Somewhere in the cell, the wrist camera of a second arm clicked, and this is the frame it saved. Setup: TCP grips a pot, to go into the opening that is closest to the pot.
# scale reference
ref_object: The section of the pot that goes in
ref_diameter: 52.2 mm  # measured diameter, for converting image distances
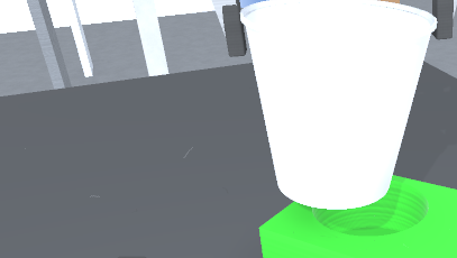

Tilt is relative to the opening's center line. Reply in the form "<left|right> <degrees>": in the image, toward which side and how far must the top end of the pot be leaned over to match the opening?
left 4
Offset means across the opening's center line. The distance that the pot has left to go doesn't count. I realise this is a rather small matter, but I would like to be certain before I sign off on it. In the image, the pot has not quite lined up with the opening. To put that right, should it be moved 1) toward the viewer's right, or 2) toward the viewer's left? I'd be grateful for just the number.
1
